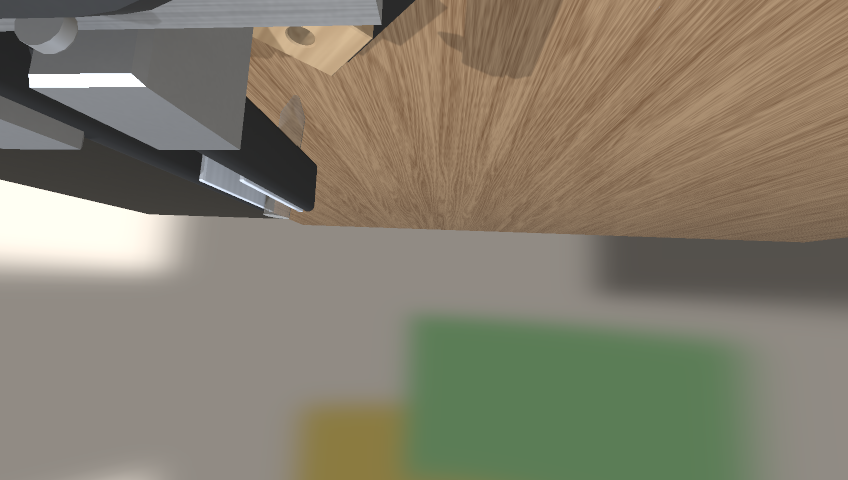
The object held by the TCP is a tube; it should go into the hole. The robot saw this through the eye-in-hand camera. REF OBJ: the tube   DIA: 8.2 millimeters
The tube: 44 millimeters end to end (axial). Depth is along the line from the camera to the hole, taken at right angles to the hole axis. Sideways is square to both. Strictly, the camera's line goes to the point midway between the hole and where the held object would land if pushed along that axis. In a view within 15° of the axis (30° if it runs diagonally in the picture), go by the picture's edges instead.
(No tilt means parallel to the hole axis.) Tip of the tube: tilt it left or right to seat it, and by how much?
Left by 3.1°
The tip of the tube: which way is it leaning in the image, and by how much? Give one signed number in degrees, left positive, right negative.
-3.1°
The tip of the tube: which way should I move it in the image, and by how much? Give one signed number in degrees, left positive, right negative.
3.1°
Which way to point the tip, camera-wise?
Away from the camera.
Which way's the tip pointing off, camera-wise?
Toward the camera.
